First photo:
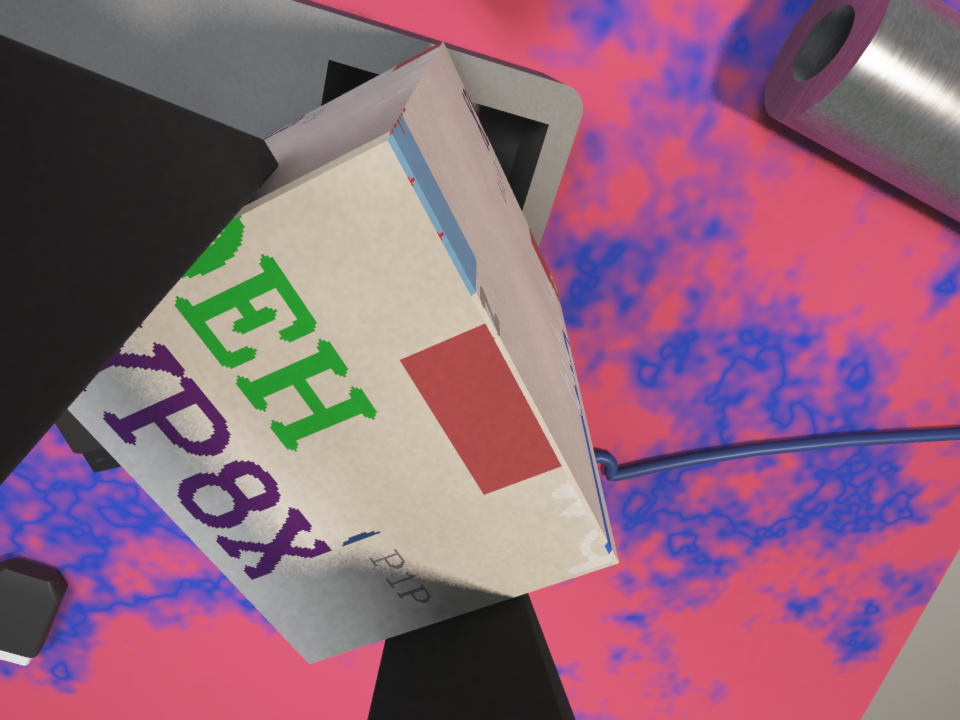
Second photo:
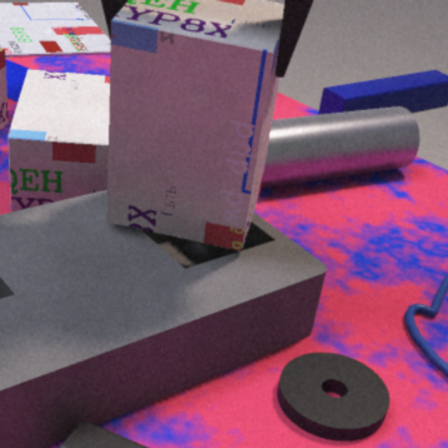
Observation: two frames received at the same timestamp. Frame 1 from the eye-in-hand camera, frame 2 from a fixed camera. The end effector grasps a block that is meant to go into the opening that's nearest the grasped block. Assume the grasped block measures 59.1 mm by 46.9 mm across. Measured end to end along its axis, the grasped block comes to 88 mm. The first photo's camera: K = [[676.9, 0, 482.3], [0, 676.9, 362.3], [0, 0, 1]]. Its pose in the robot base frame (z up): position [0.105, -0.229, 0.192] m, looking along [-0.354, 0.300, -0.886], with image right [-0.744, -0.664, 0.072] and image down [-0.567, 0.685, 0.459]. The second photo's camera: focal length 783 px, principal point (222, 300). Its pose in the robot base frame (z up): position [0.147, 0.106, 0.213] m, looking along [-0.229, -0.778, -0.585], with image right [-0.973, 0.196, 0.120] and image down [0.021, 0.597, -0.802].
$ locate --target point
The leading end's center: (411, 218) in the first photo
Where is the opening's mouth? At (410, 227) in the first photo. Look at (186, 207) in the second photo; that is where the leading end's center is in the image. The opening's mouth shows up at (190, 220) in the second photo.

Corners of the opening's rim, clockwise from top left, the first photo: (328, 59), (549, 124), (475, 361), (285, 319)
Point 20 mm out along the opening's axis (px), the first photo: (407, 254)
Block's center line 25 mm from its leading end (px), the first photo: (399, 259)
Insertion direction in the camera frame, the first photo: [-0.07, -0.46, 0.89]
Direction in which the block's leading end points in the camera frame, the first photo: [0.00, -0.50, 0.86]
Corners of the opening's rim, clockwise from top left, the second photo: (107, 200), (195, 179), (276, 240), (185, 268)
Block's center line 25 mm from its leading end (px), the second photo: (191, 158)
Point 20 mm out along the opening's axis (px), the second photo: (195, 180)
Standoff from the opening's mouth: 4.9 mm
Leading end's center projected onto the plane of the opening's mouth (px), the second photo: (185, 216)
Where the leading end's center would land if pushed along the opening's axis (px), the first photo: (411, 213)

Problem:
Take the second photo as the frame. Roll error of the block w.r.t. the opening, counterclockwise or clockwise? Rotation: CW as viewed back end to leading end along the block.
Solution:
Counterclockwise

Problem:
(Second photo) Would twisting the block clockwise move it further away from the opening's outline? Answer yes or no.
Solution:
No

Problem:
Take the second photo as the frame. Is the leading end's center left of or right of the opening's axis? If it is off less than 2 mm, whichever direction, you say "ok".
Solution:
Left

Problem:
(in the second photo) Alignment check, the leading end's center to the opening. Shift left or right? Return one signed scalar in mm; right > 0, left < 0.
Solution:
2.4

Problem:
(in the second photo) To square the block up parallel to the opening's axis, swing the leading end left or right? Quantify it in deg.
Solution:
0.2° left

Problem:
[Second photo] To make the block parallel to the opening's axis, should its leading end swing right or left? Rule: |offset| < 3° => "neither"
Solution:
neither

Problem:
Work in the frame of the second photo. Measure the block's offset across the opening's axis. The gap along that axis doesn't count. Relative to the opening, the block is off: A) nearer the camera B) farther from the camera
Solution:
B

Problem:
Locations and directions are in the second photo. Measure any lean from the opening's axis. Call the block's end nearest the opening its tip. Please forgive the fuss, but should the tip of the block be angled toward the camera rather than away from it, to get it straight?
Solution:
Yes

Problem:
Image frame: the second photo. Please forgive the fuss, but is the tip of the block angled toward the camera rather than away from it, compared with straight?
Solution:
No

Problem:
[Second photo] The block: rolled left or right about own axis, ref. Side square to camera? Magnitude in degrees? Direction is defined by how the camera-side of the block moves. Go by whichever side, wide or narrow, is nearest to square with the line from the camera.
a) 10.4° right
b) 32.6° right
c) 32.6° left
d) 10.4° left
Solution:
d
